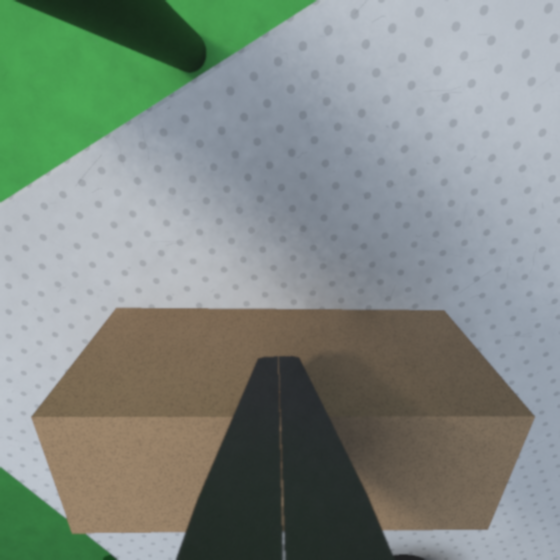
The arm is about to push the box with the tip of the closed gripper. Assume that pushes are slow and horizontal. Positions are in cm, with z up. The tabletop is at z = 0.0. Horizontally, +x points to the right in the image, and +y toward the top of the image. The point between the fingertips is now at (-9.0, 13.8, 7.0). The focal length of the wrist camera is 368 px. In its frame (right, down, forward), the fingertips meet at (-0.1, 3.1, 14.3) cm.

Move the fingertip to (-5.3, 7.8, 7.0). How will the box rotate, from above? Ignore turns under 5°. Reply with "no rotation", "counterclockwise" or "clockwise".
clockwise

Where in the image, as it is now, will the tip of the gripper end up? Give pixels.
(357, 465)

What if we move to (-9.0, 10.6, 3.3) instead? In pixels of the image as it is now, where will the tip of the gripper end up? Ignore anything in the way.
(277, 364)

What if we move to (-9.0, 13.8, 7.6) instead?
(278, 369)

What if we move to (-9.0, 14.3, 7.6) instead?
(278, 358)

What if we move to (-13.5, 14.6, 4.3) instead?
(174, 307)
